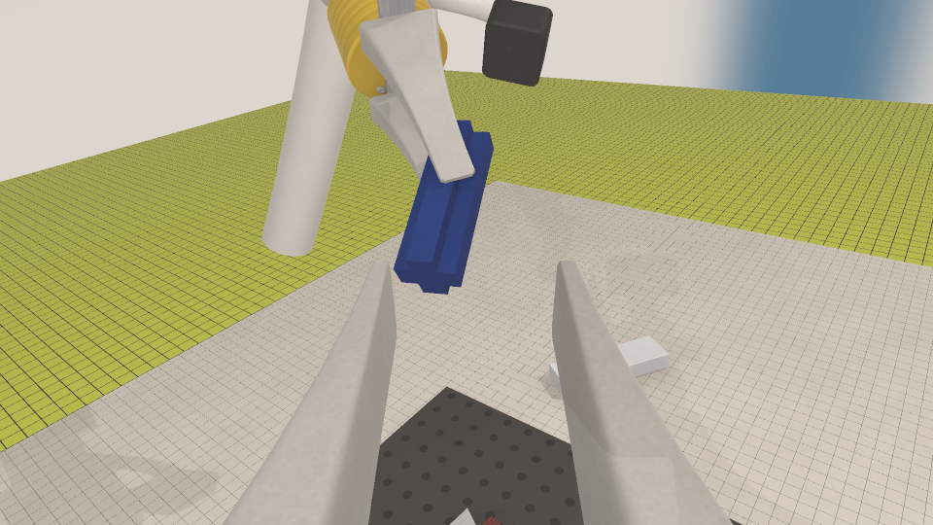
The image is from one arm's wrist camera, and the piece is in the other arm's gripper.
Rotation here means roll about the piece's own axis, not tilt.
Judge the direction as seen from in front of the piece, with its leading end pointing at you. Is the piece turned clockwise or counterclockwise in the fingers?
counterclockwise

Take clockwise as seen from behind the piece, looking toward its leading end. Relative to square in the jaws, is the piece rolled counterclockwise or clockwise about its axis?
clockwise

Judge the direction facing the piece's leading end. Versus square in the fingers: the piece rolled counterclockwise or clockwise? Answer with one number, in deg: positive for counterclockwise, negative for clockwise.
+15.2
